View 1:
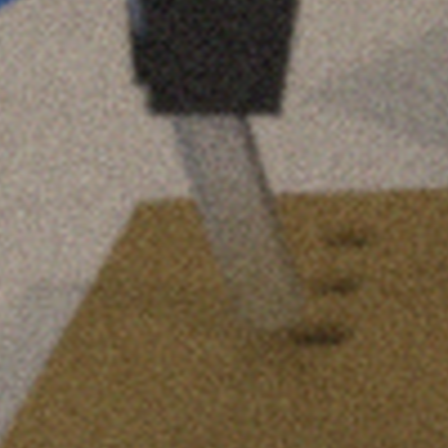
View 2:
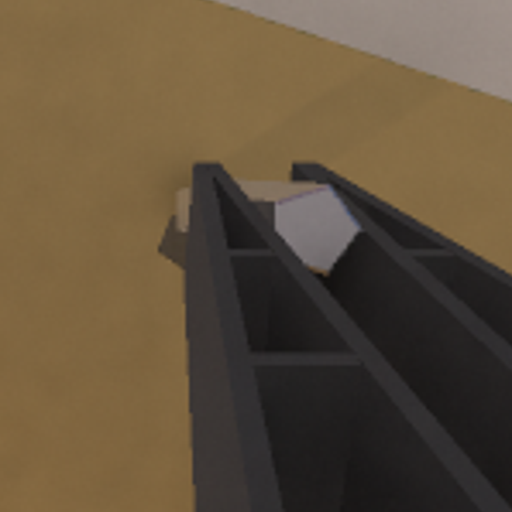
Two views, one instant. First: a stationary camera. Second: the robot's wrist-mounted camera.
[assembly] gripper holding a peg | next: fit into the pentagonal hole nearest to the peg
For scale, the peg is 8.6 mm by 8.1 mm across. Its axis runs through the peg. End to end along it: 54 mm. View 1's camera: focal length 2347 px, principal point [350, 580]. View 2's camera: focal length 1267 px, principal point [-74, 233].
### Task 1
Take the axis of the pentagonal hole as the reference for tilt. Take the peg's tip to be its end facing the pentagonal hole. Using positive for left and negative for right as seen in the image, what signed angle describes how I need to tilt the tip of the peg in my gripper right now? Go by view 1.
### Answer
12°

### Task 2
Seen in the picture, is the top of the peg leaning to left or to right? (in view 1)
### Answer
left

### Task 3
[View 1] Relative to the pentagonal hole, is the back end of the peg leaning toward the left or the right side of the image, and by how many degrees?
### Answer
Toward the left side, 12 degrees

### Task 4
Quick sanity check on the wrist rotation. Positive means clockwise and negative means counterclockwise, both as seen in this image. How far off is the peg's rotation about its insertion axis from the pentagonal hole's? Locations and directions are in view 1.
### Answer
-18°

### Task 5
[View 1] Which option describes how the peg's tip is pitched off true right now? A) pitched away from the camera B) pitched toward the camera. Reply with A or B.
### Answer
A

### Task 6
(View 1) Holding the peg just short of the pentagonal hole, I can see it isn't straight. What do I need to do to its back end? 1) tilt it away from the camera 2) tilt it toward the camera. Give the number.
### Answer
1

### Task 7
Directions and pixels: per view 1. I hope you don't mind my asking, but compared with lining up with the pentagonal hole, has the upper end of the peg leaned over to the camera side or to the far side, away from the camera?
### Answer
Camera side

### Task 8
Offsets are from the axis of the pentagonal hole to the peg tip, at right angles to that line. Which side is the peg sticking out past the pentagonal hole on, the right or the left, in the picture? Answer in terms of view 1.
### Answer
left

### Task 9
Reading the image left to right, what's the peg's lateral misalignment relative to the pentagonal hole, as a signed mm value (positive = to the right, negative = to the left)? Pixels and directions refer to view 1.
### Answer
-5.3 mm

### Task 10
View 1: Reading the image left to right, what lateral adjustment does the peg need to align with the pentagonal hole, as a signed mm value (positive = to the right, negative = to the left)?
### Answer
+5.3 mm
